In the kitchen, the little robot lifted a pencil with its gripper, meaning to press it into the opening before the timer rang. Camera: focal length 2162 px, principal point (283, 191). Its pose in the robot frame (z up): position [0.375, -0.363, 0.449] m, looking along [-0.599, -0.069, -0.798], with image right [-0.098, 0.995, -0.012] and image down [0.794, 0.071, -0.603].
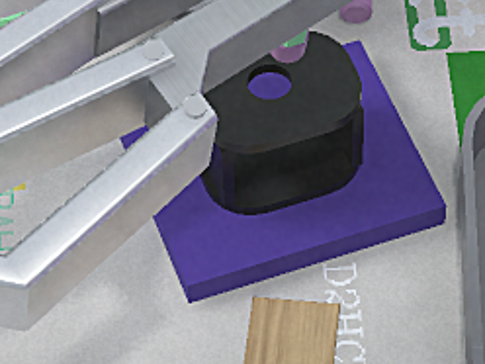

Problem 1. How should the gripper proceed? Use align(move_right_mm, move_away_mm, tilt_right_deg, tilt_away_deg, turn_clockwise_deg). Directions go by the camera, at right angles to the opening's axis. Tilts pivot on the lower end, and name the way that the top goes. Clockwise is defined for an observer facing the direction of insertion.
align(-4.3, 7.0, -5, 18, 0)
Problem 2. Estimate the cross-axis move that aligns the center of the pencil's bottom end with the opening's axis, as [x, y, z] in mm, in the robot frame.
[-6.4, -5.1, 0.0]
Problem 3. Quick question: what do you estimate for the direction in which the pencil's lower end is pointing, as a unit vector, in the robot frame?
[-0.30, -0.12, -0.95]
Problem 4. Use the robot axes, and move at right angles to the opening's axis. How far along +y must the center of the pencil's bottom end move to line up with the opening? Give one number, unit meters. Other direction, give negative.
-0.0051
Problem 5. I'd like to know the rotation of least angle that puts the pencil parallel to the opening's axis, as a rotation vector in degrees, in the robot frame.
[7, -17, 0]
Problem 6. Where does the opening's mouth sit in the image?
(269, 81)
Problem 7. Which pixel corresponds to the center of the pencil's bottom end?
(286, 47)
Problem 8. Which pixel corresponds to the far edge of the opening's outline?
(269, 64)
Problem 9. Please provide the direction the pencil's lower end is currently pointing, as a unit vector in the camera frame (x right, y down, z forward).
[-0.08, 0.33, 0.94]
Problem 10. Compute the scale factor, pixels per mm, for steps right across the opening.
4.0
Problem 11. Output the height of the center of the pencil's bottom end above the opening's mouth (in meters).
0.0209 m
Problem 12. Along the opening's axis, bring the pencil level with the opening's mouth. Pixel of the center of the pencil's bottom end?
(287, 102)
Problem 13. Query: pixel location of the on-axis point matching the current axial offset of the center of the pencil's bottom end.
(268, 25)
